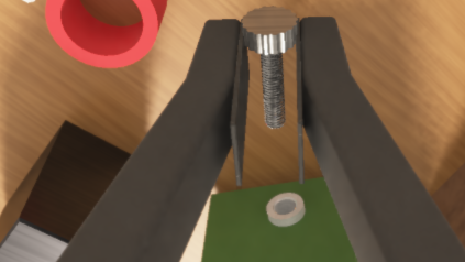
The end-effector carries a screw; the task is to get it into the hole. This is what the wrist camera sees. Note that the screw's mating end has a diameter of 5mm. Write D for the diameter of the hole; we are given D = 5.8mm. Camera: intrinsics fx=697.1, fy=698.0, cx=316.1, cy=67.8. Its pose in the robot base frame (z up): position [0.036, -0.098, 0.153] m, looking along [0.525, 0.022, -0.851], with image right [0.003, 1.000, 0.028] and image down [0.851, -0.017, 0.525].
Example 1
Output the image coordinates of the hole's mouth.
x=284, y=205

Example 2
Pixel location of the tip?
x=275, y=122

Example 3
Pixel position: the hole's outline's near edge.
x=286, y=213

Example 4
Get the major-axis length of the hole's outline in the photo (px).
22 px

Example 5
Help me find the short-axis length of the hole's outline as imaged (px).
15 px

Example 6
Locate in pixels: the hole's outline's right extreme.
x=295, y=202

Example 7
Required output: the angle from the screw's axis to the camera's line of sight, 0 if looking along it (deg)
50°

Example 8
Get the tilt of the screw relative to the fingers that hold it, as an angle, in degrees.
90°

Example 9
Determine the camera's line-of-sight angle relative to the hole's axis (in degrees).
48°

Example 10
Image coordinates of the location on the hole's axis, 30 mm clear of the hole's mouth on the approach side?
x=260, y=114

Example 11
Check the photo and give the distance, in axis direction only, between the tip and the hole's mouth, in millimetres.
30.4 mm

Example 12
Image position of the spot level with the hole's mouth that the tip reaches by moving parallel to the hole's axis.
x=299, y=215

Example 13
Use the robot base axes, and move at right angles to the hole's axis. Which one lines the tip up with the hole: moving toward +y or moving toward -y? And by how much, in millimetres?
-y, 3.8 mm

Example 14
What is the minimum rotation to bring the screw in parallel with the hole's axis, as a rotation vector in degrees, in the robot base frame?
[1, -4, 9]

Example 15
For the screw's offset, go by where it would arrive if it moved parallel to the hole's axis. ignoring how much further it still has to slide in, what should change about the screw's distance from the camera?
make it farther

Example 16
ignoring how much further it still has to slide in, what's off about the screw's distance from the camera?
it's too close

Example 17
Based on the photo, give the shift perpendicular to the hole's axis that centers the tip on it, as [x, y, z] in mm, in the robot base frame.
[0.7, -3.8, -4.6]

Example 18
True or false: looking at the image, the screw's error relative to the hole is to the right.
True

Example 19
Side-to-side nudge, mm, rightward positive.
-3.0 mm

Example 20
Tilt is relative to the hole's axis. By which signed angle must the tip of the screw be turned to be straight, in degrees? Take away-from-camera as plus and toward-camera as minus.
-6°

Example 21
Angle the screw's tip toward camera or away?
toward

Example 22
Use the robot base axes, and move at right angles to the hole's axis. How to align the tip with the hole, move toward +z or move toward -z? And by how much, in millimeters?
-z, 4.6 mm

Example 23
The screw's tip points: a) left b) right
a

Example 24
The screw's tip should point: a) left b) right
b
